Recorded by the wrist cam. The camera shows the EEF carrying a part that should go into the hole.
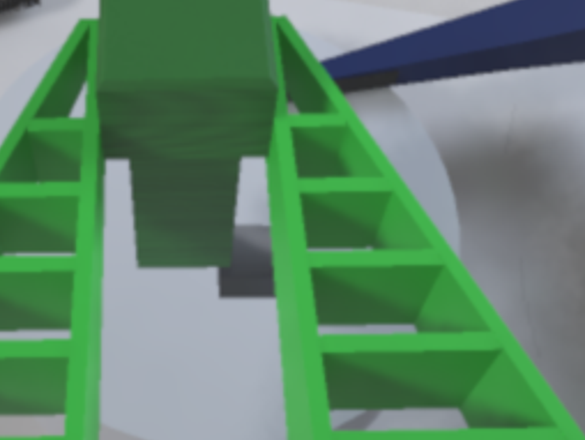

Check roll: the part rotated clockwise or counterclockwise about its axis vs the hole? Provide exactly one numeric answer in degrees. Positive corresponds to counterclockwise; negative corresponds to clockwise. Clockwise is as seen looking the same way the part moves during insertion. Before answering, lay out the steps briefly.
Across its bottom, its midline runs from [137, 227] to [227, 225]
Matched to the hole, that would run from [137, 227] to [227, 225]
So it's rolled about 0°
Final answer: 0
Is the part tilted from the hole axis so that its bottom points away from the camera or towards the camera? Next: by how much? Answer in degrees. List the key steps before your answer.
Bottom at [182, 226]
50 mm back along its center line: [184, 24]
If it were straight, that would be at [212, 23]
The difference has a component of 5.8 px towards the camera
At about 6.34 px/mm, that's 5.8 / 6.34 = 0.9 mm
Its rear end leans asin(0.9 / 50) = 1° that way, so its bottom points away from the camera
Final answer: away, 1°
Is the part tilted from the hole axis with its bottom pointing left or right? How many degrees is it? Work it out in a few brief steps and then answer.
Bottom at [182, 226]
50 mm back along its center line: [184, 24]
If it were straight, that would be at [212, 23]
The difference has a component of 26.8 px left
At about 8.37 px/mm, that's 26.8 / 8.37 = 3.2 mm
Its rear end leans asin(3.2 / 50) = 4° that way, so its bottom points right
Final answer: right, 4°
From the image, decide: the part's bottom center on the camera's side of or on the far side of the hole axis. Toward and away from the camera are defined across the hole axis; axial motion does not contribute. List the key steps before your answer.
Bottom at [182, 226], hole at [256, 260]
Gap along the axis ≈ 22.4 mm
Pushed straight in, it lands at [173, 286]
Its miss has a component of 44.9 px towards the camera
Scale that way ≈ 4.97 px/mm
Offset = 44.9 / 4.97 = 9.0 mm
Final answer: camera's side
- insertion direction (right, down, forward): [-0.06, 0.61, 0.79]
